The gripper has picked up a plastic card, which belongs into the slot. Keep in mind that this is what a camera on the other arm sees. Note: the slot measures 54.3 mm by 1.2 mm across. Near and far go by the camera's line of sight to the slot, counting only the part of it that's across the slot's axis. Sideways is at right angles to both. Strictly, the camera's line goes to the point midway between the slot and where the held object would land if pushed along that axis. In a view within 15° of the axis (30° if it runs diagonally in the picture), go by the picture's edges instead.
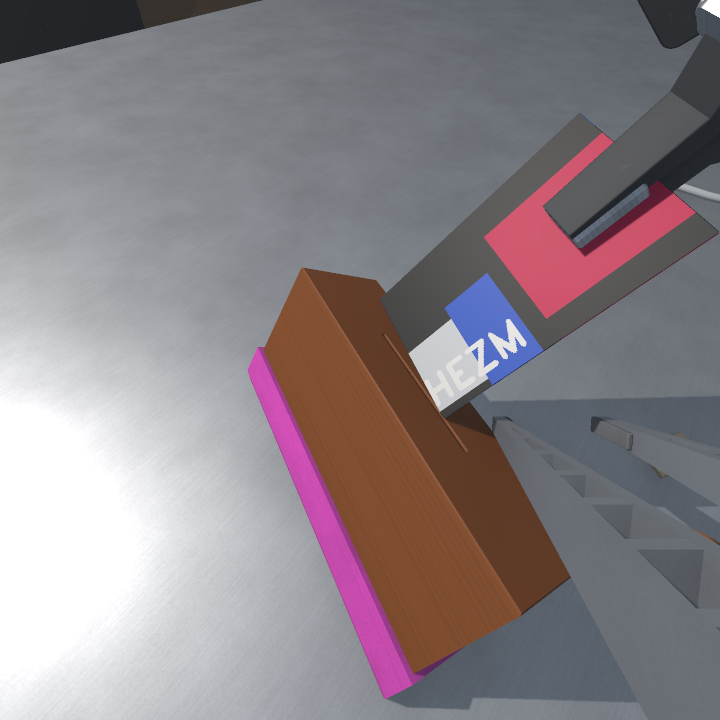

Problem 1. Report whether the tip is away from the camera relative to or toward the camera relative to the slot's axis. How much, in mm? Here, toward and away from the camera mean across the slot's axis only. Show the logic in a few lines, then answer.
Tip at [409, 354], slot at [420, 386]
Gap along the axis ≈ 3.8 mm
Pushed straight in, it lands at [403, 361]
Its miss has a component of 9.7 px away from the camera
Scale that way ≈ 1.41 px/mm
Offset = 9.7 / 1.41 = 6.9 mm
Answer: Away, 6.9 mm
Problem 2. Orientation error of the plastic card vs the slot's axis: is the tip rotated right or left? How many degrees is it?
Left, 13°
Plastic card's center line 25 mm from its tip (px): [463, 310]
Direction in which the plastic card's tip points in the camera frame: [-0.68, 0.58, 0.46]
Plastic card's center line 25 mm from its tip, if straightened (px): [448, 300]
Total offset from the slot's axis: 12.4 mm
